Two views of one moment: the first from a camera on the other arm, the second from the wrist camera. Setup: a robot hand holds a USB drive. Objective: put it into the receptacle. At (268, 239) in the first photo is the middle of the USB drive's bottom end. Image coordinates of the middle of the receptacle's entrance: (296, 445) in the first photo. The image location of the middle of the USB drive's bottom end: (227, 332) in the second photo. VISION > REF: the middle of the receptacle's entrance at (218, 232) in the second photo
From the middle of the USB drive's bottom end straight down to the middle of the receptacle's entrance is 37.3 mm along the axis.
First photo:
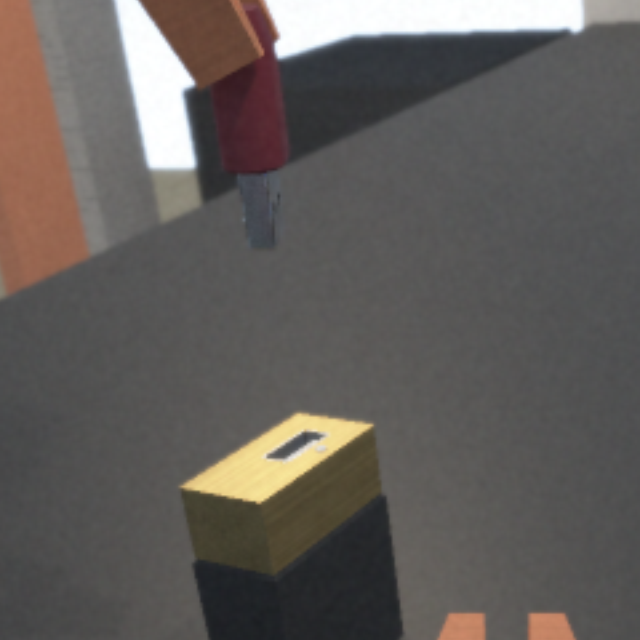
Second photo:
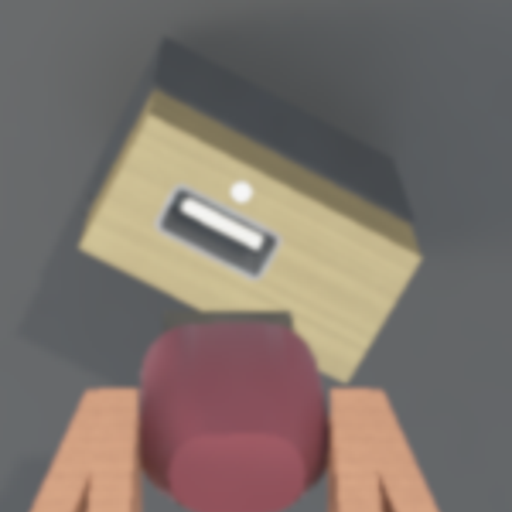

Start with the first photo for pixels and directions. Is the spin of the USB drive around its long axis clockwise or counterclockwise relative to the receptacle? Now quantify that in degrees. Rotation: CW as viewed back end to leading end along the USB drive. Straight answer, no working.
28.3° counterclockwise
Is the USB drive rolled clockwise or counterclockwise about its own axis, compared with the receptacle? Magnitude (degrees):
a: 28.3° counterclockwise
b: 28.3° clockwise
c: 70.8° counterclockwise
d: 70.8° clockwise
a
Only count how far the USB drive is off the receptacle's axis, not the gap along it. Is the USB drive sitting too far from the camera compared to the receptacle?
No
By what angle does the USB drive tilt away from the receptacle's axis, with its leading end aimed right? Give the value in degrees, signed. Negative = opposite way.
-0.9
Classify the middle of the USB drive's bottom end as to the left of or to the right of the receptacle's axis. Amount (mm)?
0.9 mm right
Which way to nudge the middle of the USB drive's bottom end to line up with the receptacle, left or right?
left
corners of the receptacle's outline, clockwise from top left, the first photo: (263, 457), (304, 430), (328, 434), (287, 461)
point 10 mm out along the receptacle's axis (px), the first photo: (287, 393)
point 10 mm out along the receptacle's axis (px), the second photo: (217, 258)
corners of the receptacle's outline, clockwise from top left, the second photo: (179, 186), (279, 238), (257, 278), (157, 226)
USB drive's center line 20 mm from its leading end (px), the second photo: (232, 407)
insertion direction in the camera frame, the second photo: [0.00, -0.36, 0.93]
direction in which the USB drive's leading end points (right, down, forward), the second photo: [-0.03, -0.34, 0.94]
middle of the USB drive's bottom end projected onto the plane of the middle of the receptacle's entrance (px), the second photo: (228, 223)
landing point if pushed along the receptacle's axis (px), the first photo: (301, 447)
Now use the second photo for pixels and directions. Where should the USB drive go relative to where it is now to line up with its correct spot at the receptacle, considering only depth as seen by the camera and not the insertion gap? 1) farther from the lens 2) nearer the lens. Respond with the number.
1
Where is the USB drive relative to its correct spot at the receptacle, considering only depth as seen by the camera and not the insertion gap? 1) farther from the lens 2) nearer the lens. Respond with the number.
2
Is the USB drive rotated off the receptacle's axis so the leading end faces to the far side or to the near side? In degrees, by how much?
1.3° to the far side
